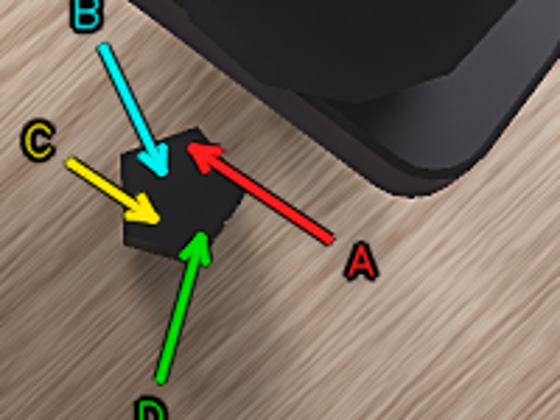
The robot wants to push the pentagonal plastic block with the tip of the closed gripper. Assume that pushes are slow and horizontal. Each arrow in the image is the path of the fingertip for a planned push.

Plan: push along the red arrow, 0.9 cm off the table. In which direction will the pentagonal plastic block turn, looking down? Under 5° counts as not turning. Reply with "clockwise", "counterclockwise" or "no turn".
counterclockwise
